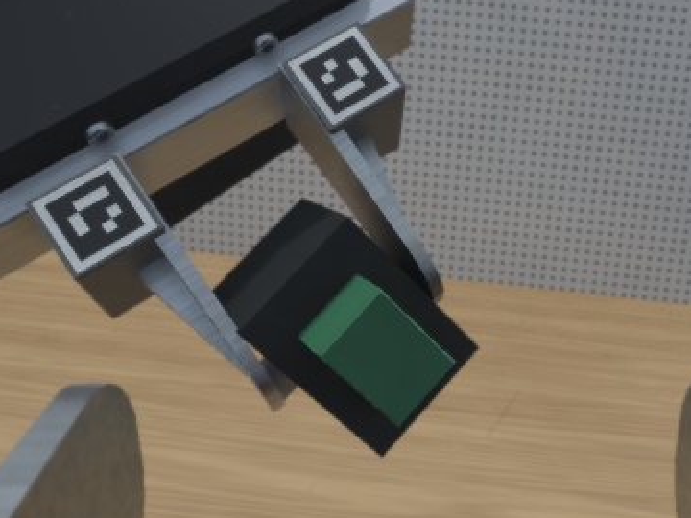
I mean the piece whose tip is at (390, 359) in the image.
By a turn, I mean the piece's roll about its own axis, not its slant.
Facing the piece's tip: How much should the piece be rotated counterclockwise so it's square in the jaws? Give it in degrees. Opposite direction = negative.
-15
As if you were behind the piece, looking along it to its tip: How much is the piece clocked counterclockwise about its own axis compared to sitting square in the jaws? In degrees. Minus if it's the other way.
-15
